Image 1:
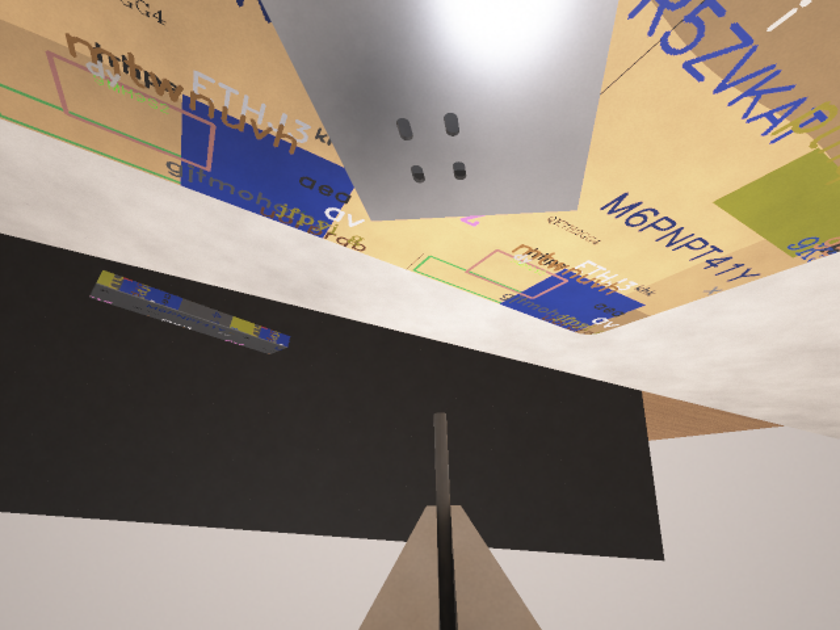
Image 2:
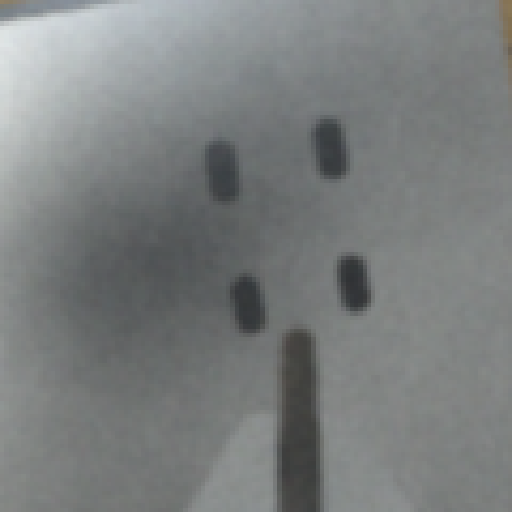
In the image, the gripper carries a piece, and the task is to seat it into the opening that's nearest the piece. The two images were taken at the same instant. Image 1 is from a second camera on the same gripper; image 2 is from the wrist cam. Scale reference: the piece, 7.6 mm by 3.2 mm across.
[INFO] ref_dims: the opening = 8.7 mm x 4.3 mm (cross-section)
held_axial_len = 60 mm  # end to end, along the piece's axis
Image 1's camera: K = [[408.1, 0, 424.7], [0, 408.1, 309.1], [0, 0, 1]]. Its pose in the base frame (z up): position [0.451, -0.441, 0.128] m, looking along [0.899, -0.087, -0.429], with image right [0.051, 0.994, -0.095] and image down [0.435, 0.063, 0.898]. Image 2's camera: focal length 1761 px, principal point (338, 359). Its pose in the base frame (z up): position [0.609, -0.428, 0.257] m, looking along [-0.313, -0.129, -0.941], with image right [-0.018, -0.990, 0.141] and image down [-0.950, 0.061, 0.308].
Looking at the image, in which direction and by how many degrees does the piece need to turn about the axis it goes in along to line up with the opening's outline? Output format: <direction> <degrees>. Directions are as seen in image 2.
counterclockwise 9
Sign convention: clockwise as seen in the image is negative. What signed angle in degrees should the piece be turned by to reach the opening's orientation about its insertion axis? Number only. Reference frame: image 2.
9
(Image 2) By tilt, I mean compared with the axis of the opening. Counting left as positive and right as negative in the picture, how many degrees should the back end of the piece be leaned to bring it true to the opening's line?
-7°
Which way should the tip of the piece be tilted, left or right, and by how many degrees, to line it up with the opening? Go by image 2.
Left, 7 degrees
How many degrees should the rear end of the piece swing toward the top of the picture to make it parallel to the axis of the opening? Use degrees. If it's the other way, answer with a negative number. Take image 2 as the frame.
1
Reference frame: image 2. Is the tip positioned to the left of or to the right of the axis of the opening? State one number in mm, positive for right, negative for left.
0.1
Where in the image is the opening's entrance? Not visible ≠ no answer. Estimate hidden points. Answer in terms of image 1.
(459, 171)
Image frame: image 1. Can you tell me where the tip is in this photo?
(440, 416)
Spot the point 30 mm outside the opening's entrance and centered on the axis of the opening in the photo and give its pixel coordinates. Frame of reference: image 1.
(454, 241)
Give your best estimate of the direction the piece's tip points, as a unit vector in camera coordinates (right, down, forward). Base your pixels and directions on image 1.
[-0.02, -0.89, 0.46]
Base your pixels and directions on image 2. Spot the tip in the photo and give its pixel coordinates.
(298, 367)
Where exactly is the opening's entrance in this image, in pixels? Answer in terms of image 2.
(222, 170)
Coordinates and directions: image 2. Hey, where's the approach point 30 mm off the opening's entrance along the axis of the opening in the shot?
(242, 222)
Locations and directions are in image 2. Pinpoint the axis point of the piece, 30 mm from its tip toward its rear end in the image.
(299, 503)
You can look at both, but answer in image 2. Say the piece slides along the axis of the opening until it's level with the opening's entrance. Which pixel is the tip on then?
(223, 172)
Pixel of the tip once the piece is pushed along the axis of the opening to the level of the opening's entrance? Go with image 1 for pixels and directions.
(459, 170)
